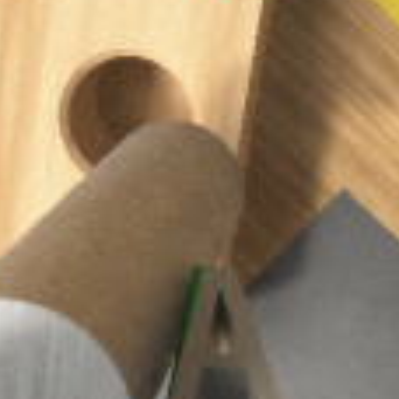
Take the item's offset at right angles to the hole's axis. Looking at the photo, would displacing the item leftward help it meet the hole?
Yes
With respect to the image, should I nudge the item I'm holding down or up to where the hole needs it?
up
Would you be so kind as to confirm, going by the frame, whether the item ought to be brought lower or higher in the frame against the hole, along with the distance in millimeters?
Higher, 10 mm
